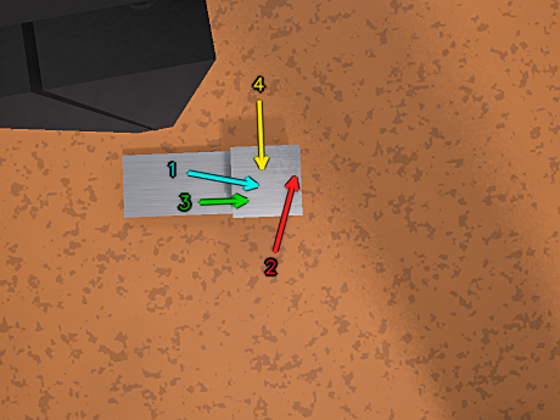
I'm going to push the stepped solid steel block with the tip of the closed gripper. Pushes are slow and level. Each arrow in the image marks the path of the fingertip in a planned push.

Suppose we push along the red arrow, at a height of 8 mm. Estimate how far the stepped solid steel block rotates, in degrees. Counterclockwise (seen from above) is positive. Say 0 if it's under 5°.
36
